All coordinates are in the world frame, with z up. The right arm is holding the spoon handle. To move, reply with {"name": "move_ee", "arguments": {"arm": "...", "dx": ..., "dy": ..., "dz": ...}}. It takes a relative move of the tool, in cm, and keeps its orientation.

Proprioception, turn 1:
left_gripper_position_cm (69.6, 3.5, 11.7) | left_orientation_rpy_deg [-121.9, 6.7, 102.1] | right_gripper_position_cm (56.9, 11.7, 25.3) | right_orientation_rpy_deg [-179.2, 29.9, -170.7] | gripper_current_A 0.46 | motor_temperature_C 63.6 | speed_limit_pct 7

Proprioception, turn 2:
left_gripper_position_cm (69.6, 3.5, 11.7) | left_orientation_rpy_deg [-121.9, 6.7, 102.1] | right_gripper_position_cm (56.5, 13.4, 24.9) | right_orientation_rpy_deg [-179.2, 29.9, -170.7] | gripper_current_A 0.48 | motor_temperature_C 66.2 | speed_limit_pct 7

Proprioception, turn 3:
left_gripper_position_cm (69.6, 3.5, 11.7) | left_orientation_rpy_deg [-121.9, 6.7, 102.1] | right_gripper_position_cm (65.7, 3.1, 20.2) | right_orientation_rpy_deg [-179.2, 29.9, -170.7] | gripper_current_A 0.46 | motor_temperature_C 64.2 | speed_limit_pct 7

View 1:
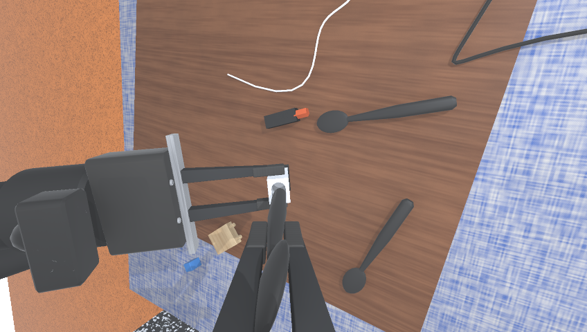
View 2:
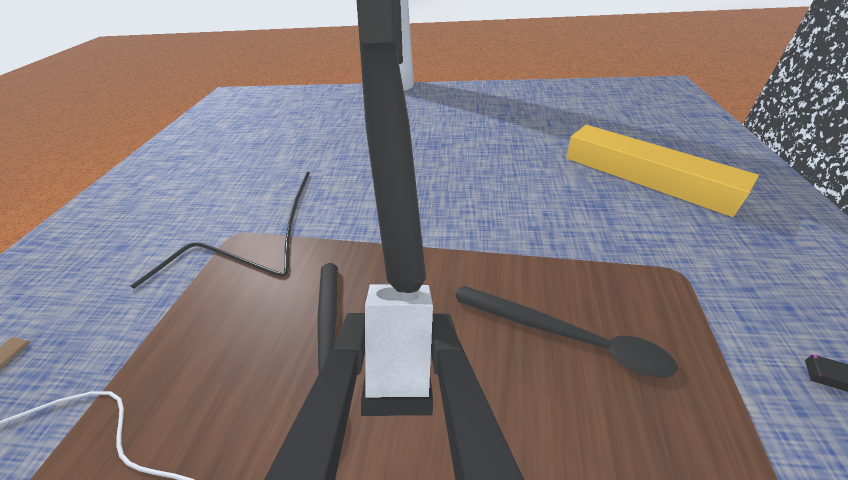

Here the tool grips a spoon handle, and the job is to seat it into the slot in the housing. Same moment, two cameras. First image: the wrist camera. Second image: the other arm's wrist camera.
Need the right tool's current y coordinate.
3.1 cm

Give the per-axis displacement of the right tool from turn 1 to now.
(8.8, -8.6, -5.1)
